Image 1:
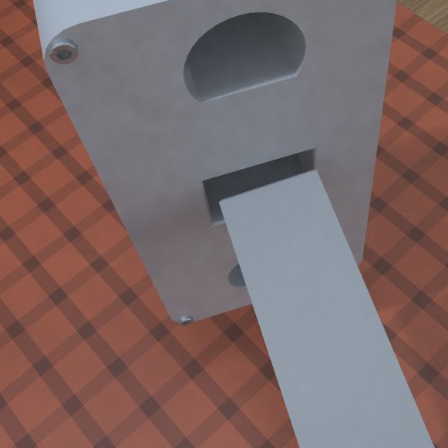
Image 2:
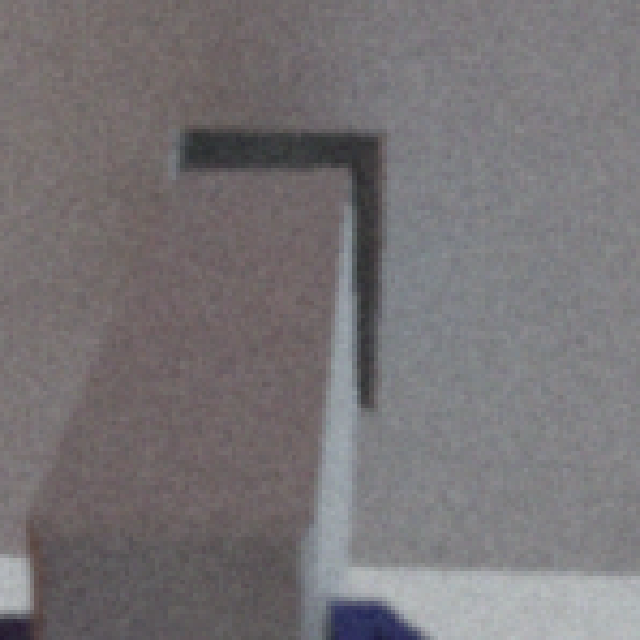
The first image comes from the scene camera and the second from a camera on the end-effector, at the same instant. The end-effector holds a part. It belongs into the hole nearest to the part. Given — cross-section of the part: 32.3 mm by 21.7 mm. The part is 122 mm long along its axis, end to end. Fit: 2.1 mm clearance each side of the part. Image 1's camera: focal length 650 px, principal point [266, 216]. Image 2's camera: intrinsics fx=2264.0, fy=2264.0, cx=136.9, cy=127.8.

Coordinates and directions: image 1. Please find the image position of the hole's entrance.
[262, 188]
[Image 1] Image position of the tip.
[269, 199]
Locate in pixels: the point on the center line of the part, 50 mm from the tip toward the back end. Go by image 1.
[322, 339]
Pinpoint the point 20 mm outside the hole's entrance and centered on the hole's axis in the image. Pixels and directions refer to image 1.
[280, 238]
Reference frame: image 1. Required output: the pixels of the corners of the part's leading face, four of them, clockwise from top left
[222, 199], [311, 170], [313, 199], [230, 226]
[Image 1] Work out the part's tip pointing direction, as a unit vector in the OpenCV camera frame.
[-0.30, -0.83, 0.46]
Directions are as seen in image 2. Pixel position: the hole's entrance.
[275, 271]
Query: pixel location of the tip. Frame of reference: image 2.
[268, 290]
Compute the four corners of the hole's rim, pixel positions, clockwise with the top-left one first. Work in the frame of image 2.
[177, 131], [380, 135], [372, 409], [174, 404]
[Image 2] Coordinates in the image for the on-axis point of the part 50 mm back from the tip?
[241, 416]
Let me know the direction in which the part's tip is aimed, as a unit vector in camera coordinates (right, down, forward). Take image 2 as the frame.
[0.11, -0.20, 0.97]
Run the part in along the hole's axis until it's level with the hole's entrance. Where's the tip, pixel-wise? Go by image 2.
[268, 281]
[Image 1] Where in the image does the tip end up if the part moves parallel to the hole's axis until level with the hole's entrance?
[266, 189]
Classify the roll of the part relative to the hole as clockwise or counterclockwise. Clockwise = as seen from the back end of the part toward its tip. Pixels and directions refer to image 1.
Counterclockwise
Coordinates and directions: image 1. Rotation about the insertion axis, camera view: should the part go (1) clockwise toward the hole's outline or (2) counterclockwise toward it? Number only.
1
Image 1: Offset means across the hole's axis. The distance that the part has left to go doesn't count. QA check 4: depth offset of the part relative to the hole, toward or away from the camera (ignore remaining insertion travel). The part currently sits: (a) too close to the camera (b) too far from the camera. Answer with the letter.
b
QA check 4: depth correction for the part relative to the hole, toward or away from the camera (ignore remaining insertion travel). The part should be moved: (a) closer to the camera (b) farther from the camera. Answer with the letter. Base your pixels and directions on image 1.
a
